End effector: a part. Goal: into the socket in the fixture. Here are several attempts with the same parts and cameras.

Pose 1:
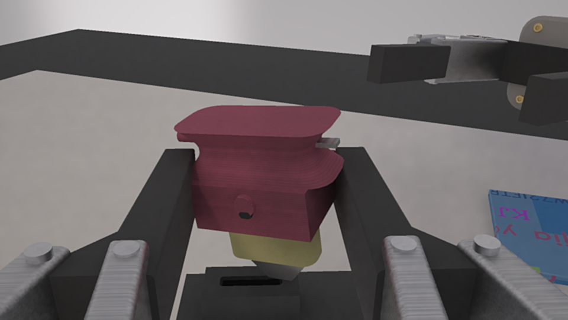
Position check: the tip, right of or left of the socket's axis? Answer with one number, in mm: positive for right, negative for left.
8.8

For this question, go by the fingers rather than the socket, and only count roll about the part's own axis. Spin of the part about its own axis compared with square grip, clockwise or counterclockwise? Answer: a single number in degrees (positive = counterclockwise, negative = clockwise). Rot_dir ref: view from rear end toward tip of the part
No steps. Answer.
-24

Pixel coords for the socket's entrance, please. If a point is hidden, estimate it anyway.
(251, 280)

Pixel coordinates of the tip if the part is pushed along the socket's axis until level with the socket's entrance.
(280, 279)

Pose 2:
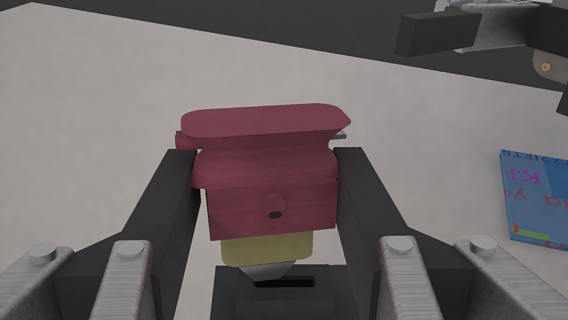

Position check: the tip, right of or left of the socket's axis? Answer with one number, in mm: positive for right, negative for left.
-5.1

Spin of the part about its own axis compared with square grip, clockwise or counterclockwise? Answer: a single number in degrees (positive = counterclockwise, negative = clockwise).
9

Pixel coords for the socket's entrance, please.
(284, 281)

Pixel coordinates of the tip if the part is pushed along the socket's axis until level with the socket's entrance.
(267, 280)

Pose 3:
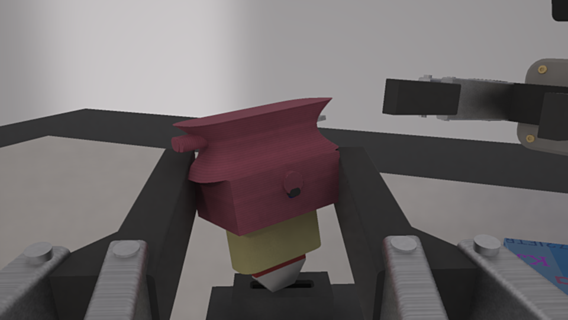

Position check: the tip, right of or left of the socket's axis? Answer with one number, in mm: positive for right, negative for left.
0.2

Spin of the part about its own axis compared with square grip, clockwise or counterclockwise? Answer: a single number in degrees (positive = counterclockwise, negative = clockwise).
31

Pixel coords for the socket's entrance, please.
(282, 284)

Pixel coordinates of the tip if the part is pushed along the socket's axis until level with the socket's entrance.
(282, 289)

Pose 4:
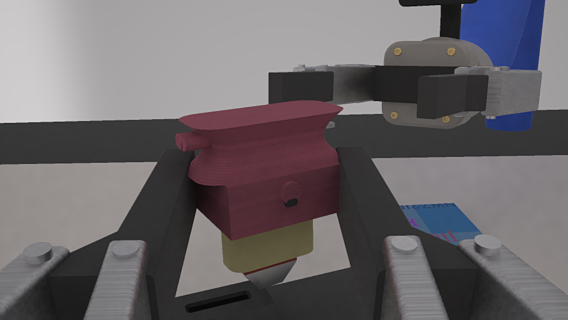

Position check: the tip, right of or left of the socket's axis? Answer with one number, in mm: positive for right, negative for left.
14.8

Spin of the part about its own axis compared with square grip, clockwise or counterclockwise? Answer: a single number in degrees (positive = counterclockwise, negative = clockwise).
27

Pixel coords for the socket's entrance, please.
(218, 301)

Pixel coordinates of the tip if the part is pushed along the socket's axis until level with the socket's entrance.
(270, 288)

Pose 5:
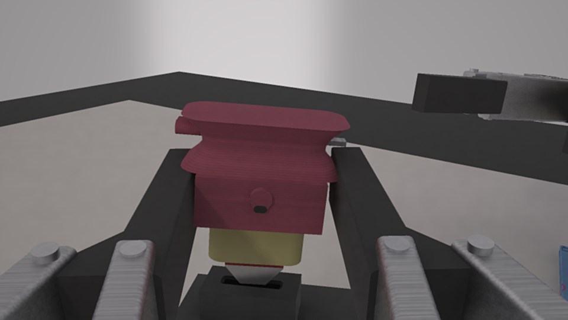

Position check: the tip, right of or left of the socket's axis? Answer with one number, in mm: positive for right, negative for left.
0.3

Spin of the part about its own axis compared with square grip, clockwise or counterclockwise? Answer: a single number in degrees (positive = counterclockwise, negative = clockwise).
0

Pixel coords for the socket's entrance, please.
(251, 282)

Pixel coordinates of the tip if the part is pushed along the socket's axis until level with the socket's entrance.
(252, 286)

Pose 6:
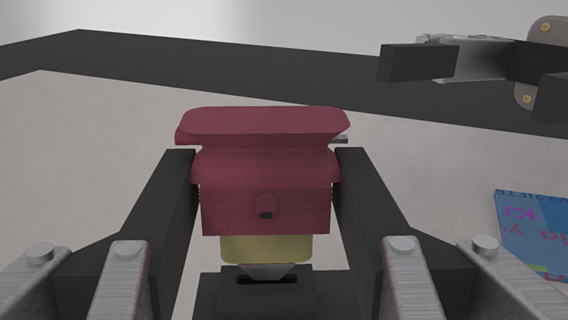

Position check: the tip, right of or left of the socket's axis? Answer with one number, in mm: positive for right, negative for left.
0.0

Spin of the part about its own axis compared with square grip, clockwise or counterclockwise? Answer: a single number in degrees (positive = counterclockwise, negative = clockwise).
0

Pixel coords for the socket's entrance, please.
(266, 279)

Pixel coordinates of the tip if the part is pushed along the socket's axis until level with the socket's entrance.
(266, 279)

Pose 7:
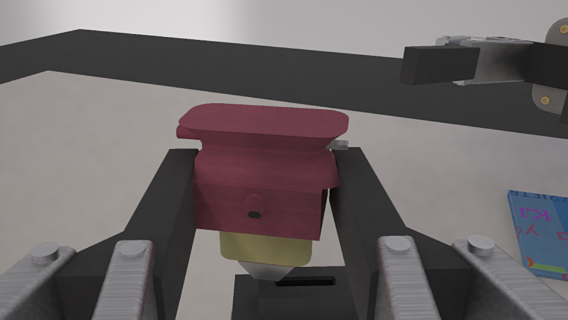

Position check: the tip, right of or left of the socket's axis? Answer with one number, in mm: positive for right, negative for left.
-11.5

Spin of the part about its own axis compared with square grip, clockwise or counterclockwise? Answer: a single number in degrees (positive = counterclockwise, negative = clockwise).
-12

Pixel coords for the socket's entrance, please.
(305, 281)

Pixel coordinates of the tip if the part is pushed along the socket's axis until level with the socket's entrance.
(266, 282)

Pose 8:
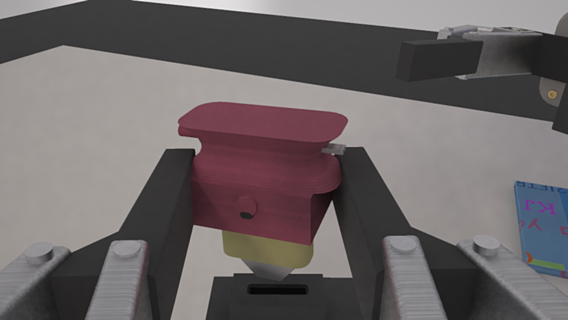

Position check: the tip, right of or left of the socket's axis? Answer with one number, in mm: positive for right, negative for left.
-2.6

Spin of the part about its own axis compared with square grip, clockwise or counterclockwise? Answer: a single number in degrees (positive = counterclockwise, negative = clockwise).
-21

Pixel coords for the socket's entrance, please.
(277, 289)

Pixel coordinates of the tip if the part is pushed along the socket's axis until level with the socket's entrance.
(269, 289)
